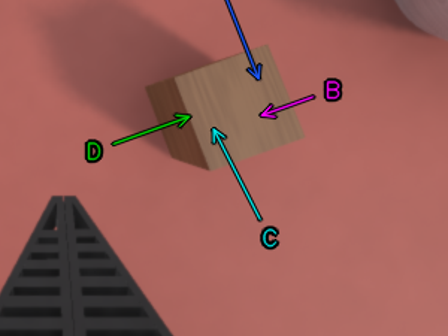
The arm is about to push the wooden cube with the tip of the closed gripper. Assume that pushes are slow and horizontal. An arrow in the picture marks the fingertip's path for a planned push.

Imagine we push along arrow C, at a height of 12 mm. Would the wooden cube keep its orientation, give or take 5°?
Yes
